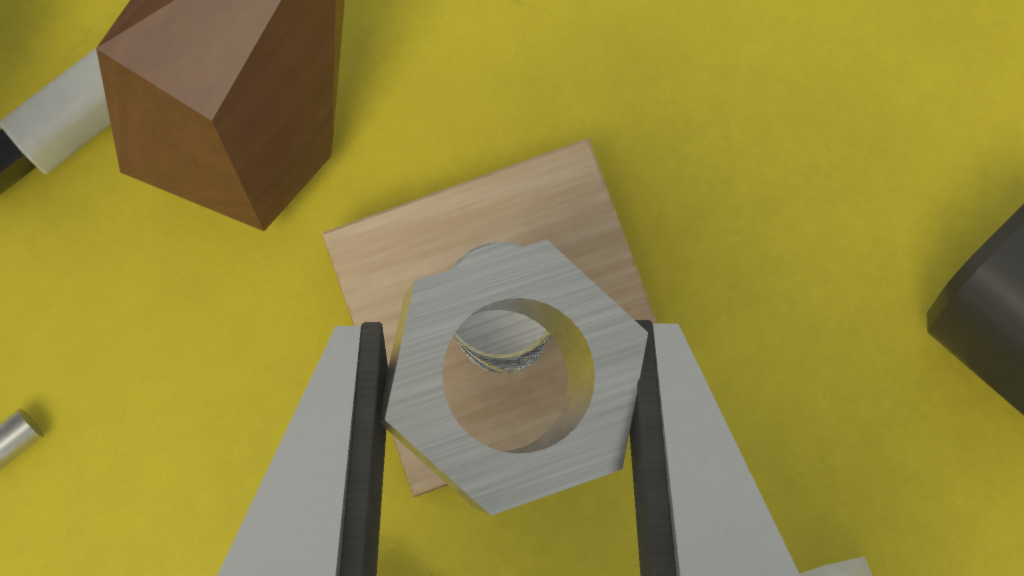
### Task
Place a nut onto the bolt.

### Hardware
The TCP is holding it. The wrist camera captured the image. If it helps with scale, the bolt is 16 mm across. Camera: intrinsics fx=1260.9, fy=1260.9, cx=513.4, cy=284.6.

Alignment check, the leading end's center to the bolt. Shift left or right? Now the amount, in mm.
0.0 mm

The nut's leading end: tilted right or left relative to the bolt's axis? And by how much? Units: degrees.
Left, 10°

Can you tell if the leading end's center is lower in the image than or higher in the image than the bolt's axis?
Lower
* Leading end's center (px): (498, 380)
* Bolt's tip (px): (500, 299)
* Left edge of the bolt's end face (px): (445, 299)
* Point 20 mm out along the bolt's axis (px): (498, 283)
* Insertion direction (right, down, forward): [0.00, 0.10, 0.99]
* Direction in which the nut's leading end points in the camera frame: [-0.17, 0.11, 0.98]
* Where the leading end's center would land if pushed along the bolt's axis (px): (500, 383)
